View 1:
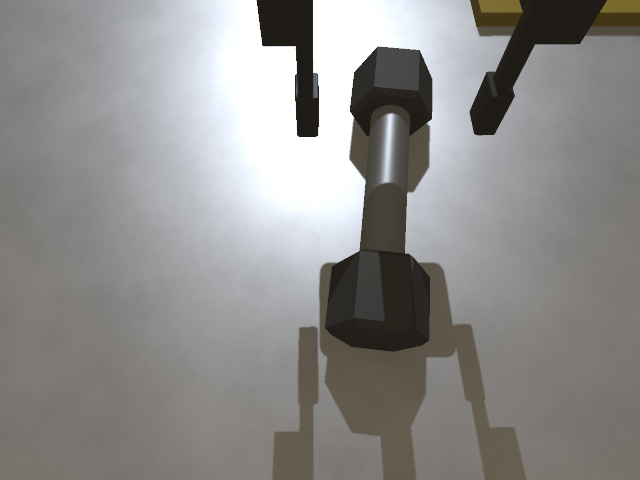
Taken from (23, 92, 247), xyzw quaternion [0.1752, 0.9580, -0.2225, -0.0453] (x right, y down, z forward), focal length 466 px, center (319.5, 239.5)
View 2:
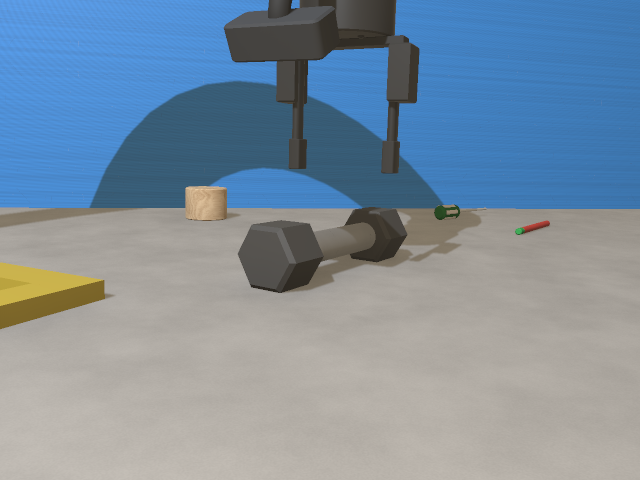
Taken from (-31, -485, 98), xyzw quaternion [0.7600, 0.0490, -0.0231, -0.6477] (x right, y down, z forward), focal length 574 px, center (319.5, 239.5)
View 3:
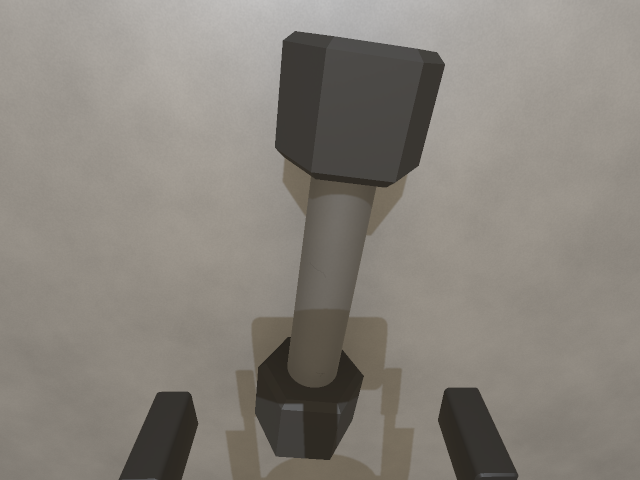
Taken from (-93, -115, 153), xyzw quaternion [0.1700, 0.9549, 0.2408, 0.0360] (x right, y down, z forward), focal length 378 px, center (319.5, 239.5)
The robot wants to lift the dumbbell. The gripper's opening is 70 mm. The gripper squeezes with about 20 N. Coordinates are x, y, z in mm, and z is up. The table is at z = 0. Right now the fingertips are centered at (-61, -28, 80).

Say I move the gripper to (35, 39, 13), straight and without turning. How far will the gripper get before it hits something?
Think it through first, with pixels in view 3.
Path of the gripper's tip: (318, 406) to (197, 418)
Height above the table: 80 mm to 13 mm
After 72 mm, a finger hits the dumbbell at (318, 424).
Answer: About 72 mm

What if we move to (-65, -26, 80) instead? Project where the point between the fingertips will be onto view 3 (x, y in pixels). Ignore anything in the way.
(331, 408)

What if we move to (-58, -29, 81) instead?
(306, 409)

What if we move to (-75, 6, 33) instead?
(373, 353)

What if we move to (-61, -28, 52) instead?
(317, 337)

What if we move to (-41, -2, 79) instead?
(287, 467)

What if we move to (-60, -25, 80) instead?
(316, 413)
